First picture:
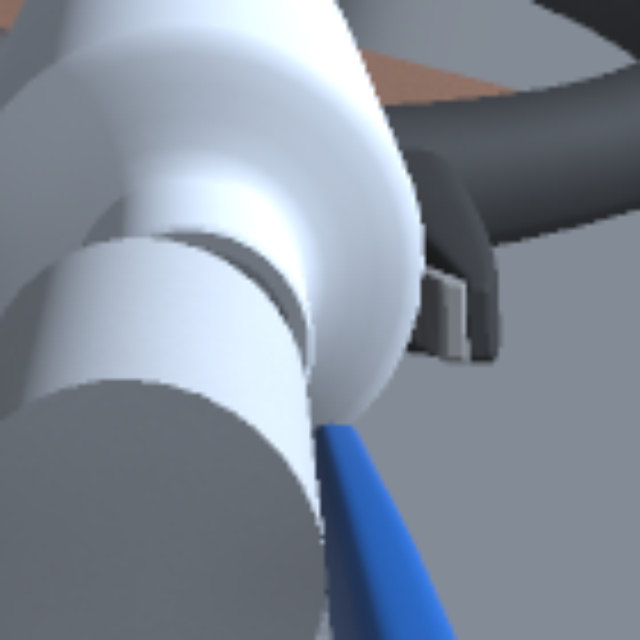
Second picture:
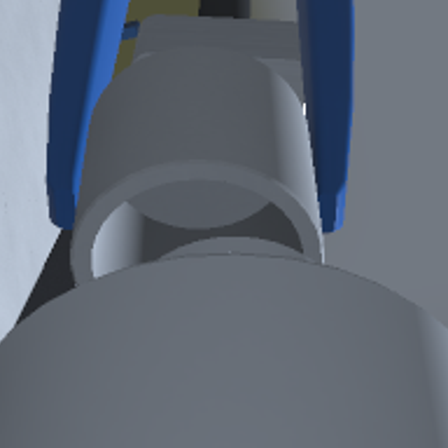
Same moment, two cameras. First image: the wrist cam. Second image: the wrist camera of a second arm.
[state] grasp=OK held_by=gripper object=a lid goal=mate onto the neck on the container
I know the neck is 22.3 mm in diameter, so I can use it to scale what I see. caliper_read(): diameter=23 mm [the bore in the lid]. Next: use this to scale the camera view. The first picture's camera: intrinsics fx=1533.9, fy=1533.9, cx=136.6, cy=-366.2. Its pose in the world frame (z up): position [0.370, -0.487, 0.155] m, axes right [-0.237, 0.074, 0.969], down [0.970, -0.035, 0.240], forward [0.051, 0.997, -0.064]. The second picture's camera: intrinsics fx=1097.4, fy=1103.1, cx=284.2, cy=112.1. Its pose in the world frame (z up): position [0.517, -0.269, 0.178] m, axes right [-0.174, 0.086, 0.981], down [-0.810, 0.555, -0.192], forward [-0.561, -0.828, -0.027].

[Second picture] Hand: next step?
Swing the lid's tail end 2 degrees right, pivoting on its leading end. Shift the lid 4.1 mm right. Then guide it straight on.
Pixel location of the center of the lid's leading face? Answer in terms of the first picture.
[143, 396]
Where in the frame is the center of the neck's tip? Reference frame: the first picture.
[189, 347]
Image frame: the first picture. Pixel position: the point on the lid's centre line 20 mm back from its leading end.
[130, 546]
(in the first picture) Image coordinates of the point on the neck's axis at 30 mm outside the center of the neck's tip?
[198, 568]
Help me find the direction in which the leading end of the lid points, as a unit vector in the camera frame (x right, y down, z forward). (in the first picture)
[0.05, -0.04, 1.00]
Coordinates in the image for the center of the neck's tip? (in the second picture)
[234, 315]
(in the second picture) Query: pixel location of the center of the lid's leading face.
[198, 263]
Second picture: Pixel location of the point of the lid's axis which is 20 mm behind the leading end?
[199, 153]
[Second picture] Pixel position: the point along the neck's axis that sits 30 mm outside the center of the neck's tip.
[238, 144]
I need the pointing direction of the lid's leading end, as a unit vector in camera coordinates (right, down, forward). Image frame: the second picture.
[0.06, 0.56, -0.82]
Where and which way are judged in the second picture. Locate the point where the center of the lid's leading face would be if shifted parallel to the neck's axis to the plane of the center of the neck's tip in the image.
[195, 312]
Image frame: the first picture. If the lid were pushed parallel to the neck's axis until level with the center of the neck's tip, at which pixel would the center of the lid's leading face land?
[143, 351]
